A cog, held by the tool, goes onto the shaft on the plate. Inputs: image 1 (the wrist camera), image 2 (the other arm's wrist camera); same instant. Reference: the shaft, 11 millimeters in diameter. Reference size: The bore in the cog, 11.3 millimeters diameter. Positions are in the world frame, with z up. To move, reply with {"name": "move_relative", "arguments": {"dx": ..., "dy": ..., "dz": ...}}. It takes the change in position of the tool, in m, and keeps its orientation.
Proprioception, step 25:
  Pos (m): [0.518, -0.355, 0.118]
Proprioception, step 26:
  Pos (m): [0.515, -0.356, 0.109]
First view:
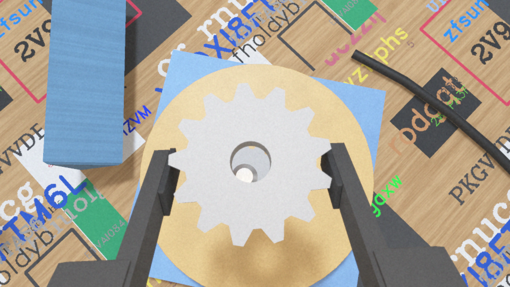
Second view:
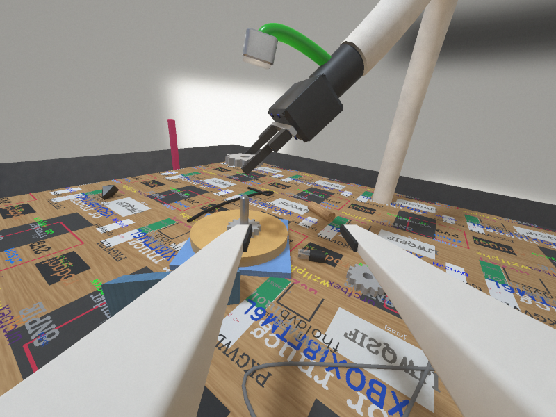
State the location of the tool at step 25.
[0.518, -0.355, 0.118]

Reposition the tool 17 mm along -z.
{"name": "move_relative", "arguments": {"dx": 0.000, "dy": 0.000, "dz": -0.017}}
